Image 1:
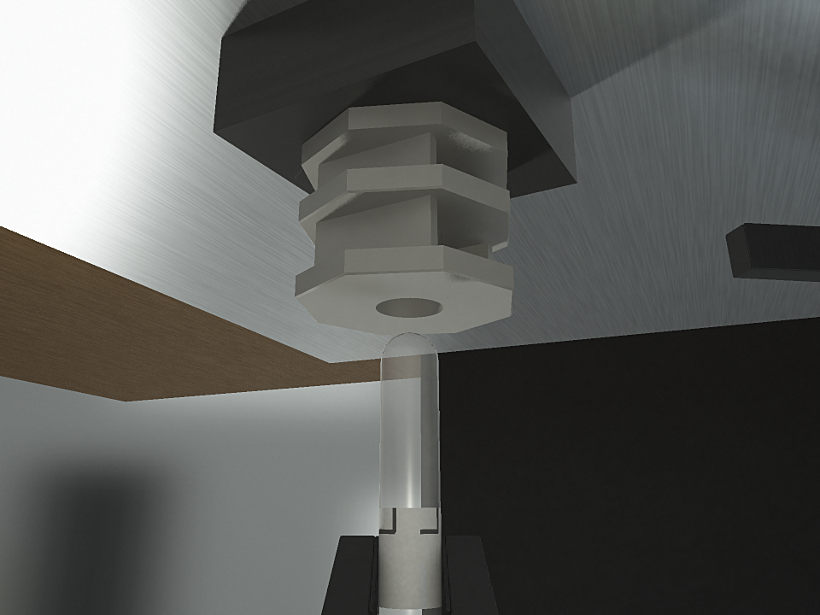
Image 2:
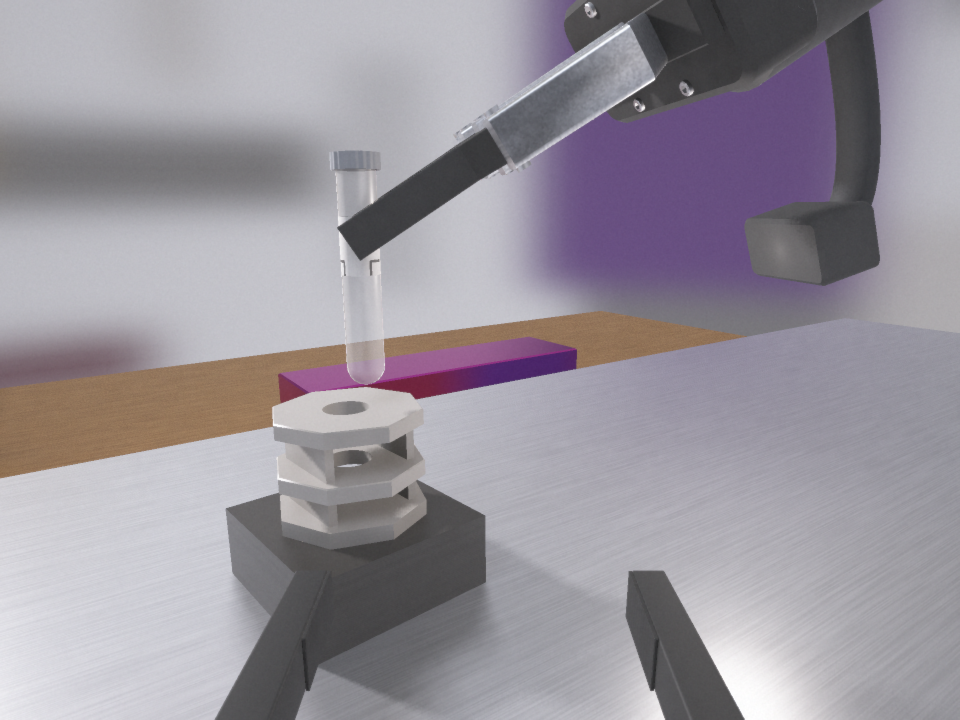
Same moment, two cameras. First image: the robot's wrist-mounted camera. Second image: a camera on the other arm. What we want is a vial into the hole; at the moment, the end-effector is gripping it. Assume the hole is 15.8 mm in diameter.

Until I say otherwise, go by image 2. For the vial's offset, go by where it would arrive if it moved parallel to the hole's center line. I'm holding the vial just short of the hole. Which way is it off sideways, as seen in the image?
Right.
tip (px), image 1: (409, 333)
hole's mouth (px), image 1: (409, 308)
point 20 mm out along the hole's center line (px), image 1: (409, 393)
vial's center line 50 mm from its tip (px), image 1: (410, 578)
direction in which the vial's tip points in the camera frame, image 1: [0.00, -0.96, 0.29]
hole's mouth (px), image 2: (346, 407)
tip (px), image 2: (366, 383)
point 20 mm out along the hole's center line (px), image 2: (342, 350)
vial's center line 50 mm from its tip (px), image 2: (359, 232)
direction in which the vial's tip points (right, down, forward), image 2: [0.01, 0.97, 0.23]
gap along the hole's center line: 8.1 mm
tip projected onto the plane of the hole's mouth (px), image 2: (368, 406)
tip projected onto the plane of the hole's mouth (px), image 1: (409, 298)
